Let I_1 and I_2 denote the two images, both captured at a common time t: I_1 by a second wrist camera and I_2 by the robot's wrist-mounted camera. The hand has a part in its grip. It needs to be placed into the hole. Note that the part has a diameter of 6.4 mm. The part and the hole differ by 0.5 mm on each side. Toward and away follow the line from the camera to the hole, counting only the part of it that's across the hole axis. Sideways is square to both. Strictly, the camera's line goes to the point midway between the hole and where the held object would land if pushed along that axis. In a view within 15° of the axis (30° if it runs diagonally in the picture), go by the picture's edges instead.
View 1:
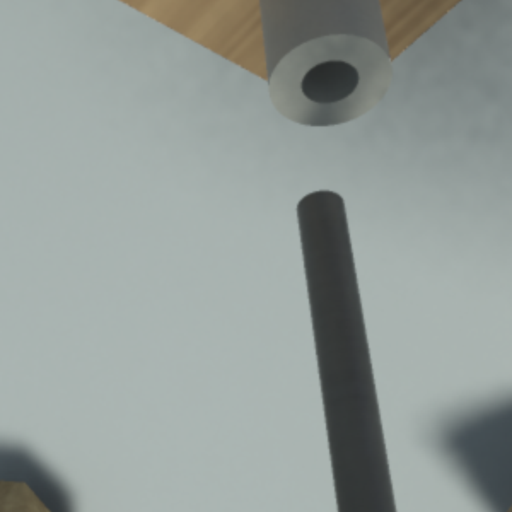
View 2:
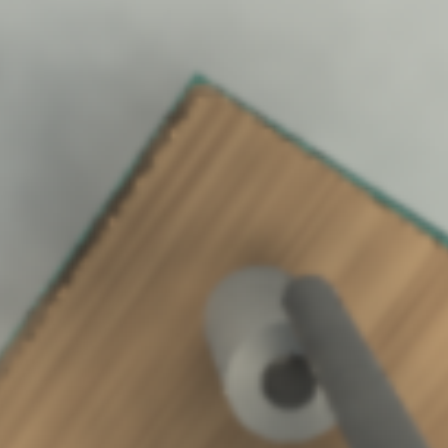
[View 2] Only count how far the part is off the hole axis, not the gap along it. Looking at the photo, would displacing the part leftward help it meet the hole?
Yes

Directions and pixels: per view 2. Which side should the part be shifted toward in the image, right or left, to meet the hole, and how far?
Left, 6.8 mm

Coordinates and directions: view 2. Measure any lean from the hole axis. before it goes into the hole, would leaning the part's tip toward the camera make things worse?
yes

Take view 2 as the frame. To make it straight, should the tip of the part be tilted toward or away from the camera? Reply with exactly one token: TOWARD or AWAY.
AWAY

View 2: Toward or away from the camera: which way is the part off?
Toward the camera

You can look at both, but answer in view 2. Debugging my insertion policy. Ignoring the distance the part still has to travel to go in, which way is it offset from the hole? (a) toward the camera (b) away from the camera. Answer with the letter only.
a

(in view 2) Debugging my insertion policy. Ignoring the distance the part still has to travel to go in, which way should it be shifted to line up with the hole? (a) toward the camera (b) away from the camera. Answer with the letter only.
b
